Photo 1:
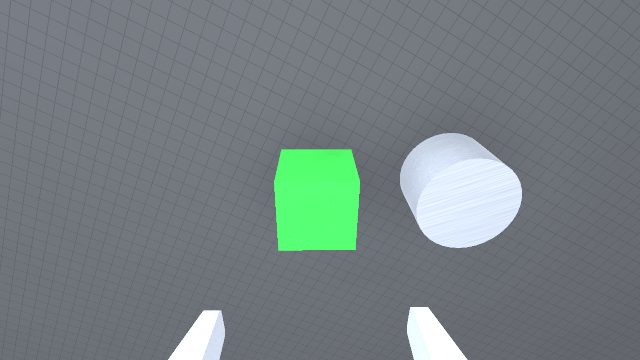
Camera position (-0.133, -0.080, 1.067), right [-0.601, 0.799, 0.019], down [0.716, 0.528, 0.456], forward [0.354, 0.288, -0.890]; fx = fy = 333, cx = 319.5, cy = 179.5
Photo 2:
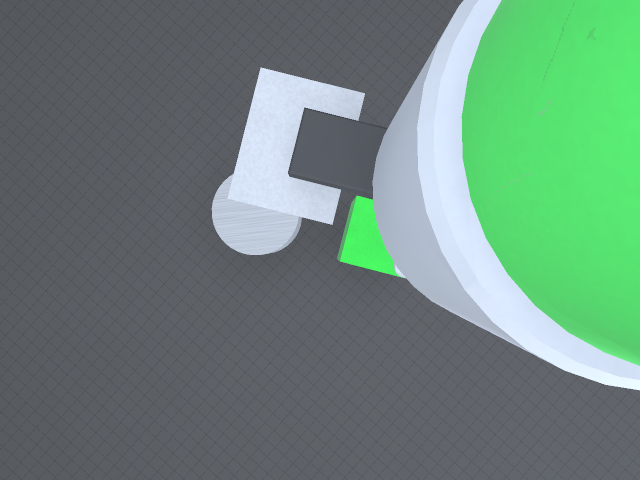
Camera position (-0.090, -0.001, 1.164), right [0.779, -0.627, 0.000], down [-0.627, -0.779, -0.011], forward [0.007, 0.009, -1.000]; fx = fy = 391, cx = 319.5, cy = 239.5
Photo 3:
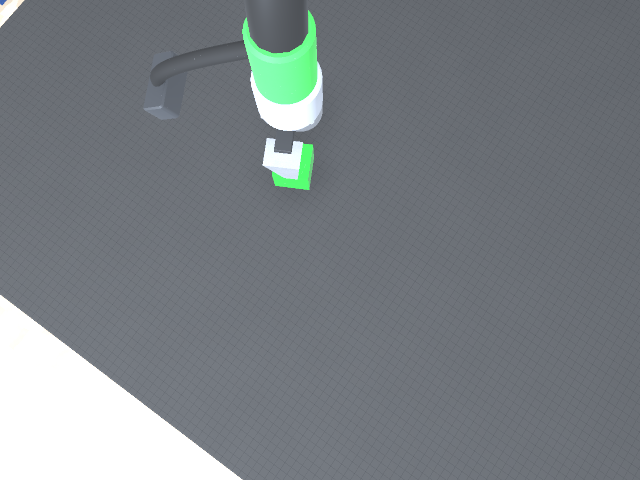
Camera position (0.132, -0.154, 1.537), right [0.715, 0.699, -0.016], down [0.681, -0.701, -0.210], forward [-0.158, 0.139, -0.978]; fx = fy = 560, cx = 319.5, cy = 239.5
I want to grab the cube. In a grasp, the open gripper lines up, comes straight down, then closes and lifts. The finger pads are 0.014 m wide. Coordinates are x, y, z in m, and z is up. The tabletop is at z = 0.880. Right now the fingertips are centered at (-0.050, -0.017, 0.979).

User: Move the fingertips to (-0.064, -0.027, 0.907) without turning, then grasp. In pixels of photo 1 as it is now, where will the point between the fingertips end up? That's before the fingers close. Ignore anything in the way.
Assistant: (315, 189)

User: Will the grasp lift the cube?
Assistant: Yes

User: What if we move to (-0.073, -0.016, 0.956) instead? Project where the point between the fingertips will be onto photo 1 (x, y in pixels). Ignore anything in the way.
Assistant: (349, 242)

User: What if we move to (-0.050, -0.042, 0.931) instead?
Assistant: (274, 216)

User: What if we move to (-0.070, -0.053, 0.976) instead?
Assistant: (264, 235)

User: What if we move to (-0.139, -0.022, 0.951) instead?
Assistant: (452, 104)
